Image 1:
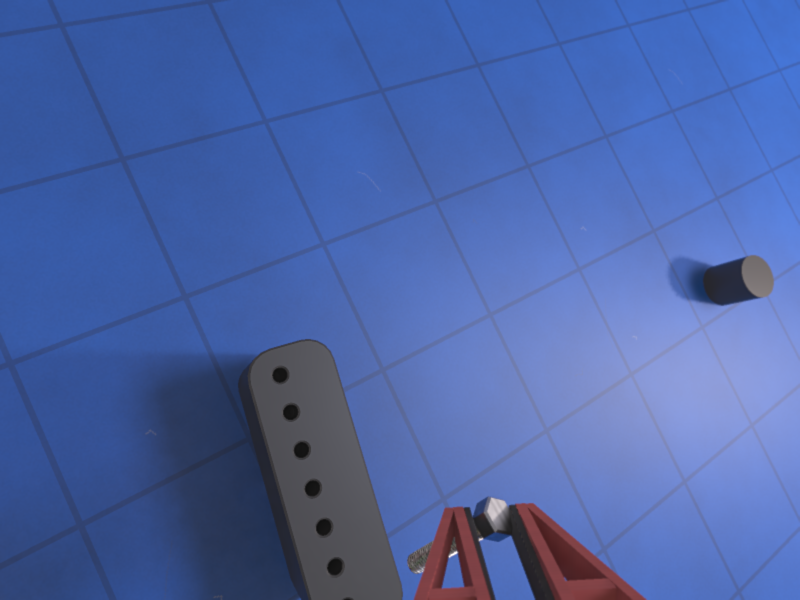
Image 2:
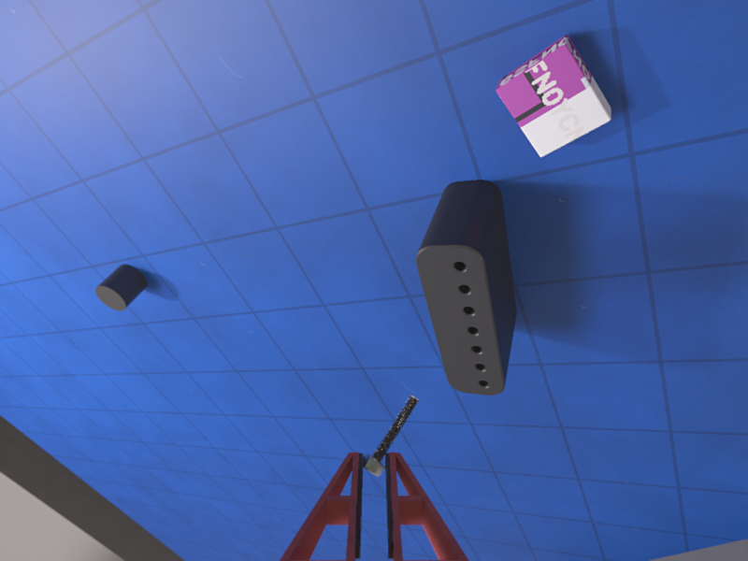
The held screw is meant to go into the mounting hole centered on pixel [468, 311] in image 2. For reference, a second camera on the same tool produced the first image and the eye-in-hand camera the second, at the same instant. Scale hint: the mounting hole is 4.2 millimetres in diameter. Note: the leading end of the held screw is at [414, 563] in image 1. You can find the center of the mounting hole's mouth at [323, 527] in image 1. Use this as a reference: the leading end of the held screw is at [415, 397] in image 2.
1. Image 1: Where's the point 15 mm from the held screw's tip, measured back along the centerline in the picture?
[460, 537]
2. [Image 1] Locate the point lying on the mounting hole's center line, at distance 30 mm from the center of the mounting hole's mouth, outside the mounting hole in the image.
[352, 554]
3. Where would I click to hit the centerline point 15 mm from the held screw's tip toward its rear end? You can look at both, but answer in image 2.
[389, 438]
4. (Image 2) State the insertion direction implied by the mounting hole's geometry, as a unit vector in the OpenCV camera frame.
[0.32, -0.64, 0.70]
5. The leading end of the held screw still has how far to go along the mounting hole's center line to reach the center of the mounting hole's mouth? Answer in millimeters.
42.8 mm
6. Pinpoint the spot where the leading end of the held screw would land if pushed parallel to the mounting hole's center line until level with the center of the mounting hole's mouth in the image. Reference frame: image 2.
[444, 305]
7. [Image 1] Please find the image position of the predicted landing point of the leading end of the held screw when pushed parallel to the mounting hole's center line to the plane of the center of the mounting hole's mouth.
[357, 523]
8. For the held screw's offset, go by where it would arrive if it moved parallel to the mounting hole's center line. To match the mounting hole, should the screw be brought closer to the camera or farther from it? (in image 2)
Closer
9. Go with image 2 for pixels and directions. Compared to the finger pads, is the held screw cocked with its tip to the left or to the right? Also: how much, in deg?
34 degrees right
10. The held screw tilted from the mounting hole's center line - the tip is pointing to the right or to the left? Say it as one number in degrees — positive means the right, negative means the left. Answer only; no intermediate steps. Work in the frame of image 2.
+16
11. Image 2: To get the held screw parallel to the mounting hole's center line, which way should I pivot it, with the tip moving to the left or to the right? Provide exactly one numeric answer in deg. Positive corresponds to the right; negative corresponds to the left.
-16
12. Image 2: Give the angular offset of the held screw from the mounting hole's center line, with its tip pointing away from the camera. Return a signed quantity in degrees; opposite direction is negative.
-30
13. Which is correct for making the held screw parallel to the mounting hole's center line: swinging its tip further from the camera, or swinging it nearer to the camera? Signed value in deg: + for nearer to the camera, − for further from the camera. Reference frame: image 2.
-30
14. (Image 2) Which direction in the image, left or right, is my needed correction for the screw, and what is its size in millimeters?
Right, 9.3 mm
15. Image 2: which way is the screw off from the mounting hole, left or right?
left
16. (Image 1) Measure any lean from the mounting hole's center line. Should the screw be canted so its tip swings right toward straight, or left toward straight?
Right
